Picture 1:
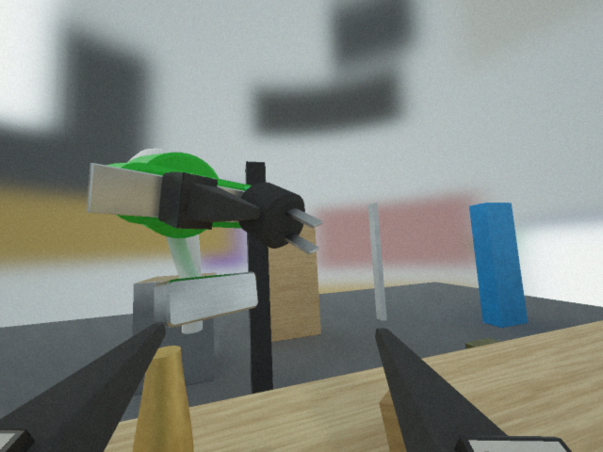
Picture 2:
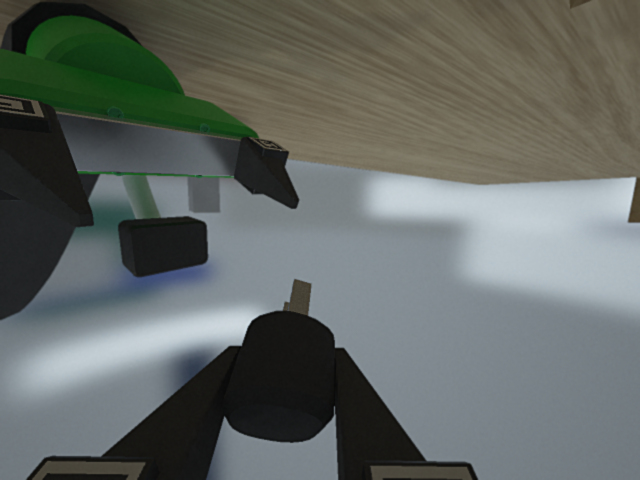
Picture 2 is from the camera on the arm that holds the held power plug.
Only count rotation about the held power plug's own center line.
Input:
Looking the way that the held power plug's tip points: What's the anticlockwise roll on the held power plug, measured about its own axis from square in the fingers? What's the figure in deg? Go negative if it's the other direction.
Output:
-18.5

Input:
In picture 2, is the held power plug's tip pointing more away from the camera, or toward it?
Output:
Away
